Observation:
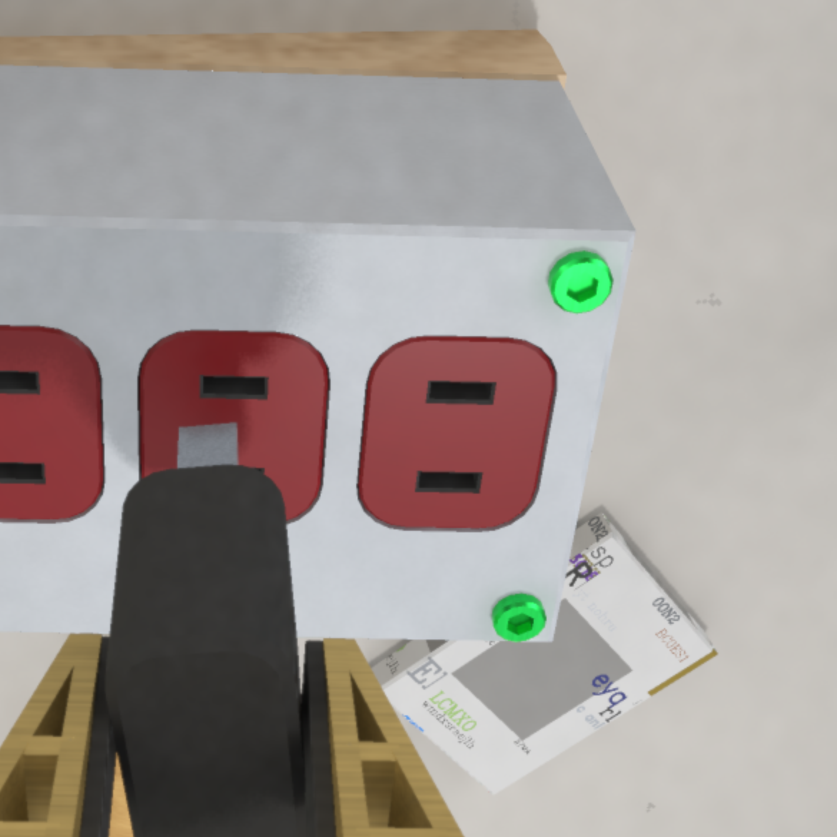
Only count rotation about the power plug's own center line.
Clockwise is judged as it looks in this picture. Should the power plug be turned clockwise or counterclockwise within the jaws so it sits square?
Clockwise

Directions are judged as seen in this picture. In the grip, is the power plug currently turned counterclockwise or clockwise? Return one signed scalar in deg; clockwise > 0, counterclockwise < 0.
-7
